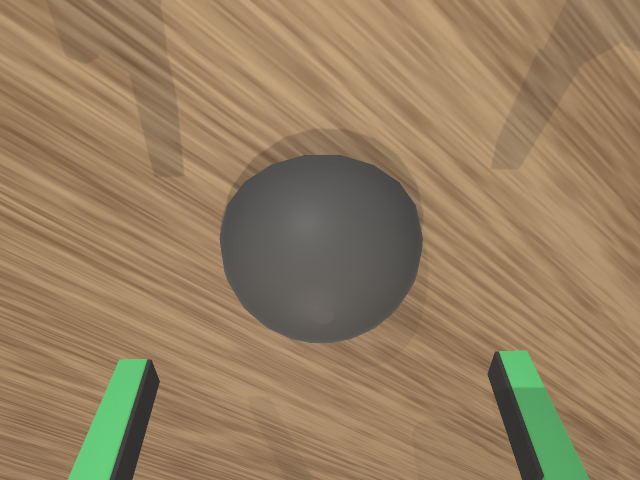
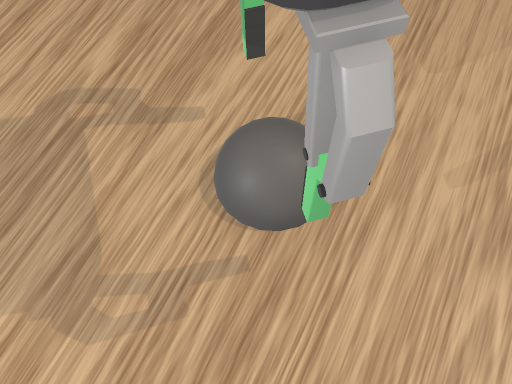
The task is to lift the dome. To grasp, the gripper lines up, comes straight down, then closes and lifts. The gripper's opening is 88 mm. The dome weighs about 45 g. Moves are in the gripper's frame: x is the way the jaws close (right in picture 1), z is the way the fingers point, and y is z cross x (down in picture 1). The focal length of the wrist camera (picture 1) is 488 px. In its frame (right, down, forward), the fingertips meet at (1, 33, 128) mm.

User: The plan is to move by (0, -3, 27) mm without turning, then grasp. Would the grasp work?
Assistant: No

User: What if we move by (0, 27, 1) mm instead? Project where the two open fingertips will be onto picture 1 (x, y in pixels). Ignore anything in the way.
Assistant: (178, 421) and (470, 415)

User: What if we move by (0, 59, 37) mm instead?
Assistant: (213, 381) and (434, 376)

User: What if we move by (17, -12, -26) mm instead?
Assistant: (196, 441) and (624, 432)

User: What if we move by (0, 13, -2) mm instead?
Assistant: (165, 402) and (483, 395)

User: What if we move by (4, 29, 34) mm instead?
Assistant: (210, 338) and (458, 333)
